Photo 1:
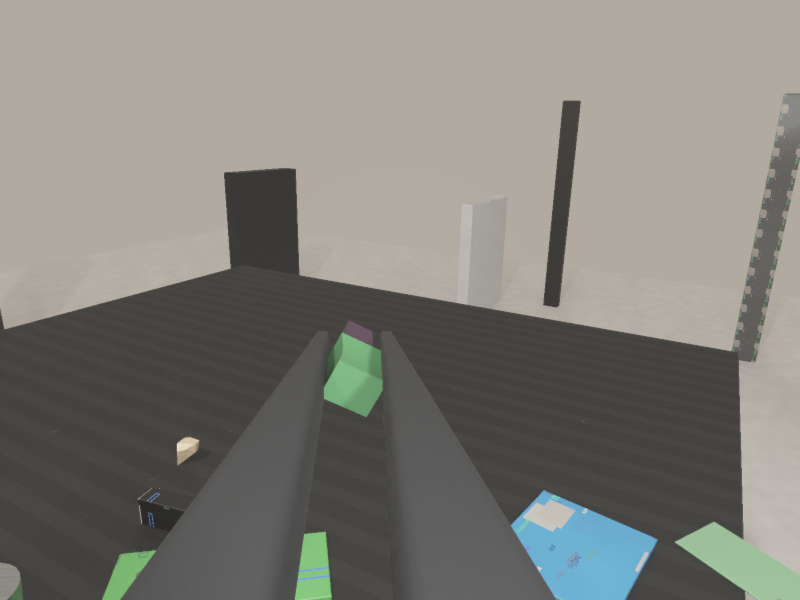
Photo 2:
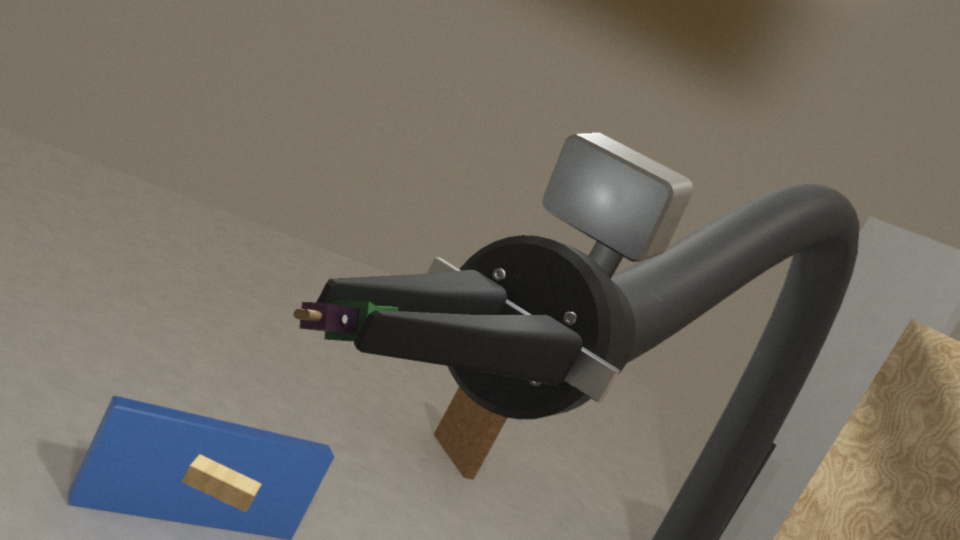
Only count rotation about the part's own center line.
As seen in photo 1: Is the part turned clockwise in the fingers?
Yes

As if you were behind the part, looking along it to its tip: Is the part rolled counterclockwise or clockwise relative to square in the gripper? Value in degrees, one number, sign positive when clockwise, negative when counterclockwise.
27
